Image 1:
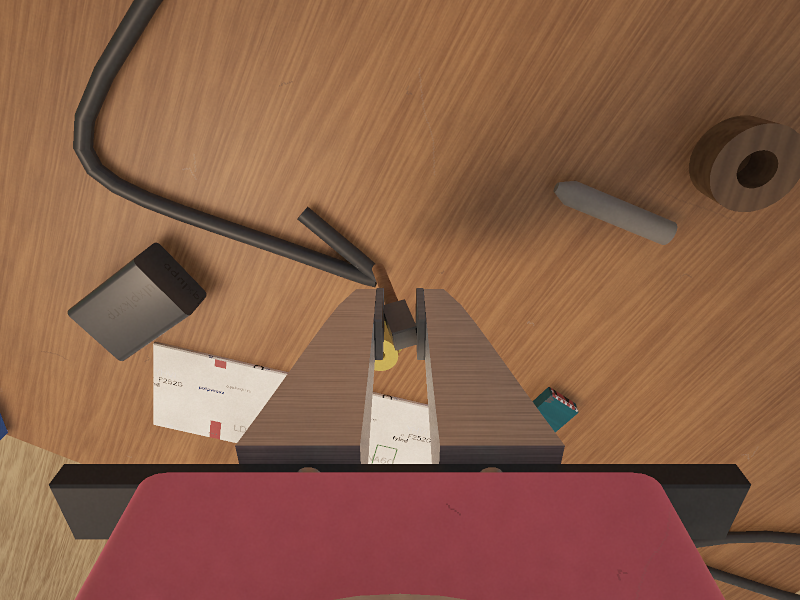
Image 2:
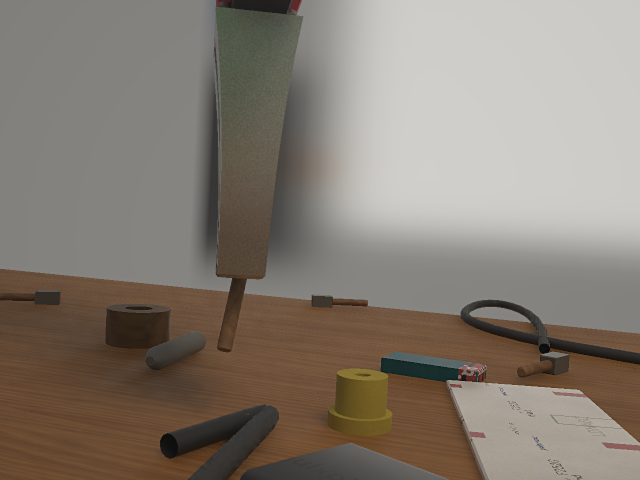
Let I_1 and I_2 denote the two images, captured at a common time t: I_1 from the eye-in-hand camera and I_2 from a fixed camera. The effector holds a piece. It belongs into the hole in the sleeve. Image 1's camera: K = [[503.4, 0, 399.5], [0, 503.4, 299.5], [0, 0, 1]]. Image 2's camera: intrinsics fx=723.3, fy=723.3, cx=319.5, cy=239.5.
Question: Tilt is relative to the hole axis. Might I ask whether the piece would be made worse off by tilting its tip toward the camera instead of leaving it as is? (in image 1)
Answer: Yes

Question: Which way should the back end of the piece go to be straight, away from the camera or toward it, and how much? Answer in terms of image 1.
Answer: Toward the camera, 7 degrees.

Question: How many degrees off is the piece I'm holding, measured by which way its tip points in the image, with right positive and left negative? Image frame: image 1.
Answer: -20°

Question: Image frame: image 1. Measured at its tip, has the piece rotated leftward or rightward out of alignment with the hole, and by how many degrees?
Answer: Leftward, 20°

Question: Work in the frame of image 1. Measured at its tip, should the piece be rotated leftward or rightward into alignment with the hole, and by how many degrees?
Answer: Rightward, 20°

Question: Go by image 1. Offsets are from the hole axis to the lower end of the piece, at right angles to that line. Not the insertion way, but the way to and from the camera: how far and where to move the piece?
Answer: 43.1 mm farther from the camera
